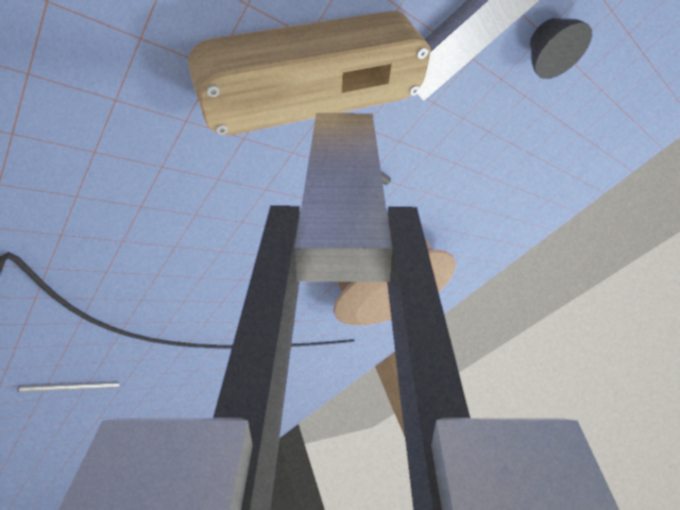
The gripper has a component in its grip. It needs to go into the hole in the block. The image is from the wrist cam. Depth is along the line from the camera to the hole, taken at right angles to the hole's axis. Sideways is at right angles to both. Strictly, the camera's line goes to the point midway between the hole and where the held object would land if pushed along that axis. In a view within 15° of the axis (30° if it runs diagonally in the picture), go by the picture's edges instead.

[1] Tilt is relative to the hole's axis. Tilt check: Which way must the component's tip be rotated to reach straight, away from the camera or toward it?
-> The tip must be rotated 29° toward the camera.

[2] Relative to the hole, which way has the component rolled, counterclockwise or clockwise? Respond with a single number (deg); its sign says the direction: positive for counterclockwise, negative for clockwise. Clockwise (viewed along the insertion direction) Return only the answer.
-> -1

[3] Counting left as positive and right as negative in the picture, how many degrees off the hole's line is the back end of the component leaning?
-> 8°

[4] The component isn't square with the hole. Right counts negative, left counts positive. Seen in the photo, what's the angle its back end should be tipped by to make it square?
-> -8°

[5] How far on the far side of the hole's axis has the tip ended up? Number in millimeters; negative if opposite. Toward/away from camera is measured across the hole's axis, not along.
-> -8.8

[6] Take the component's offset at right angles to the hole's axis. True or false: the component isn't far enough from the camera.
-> True

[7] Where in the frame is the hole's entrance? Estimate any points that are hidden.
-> x=366, y=78

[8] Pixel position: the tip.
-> x=344, y=124

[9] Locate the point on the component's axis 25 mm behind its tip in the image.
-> x=344, y=152

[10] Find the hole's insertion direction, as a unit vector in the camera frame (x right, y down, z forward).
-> [-0.36, -0.79, 0.49]

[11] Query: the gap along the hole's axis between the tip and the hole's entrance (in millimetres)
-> 23.0

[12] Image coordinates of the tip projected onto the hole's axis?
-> x=389, y=116

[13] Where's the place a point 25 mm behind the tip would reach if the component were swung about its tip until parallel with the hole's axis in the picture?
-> x=370, y=174

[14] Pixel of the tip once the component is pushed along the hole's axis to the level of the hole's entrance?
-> x=323, y=85
